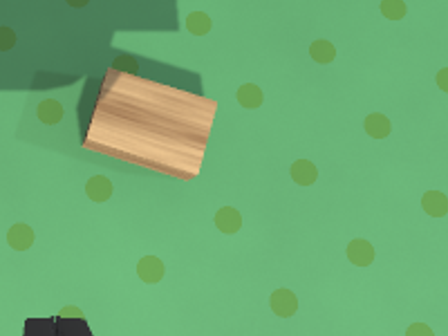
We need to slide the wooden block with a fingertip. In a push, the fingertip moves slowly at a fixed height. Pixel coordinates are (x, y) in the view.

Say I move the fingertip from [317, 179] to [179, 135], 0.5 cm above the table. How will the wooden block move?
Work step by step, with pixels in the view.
In the view, it goes mostly left.
The center of mass is at [148, 124].
The push's line passes through the center of mass.
Pushing left, through the center of mass, slides it with almost no turn.
Answer: It slides along with almost no turn.
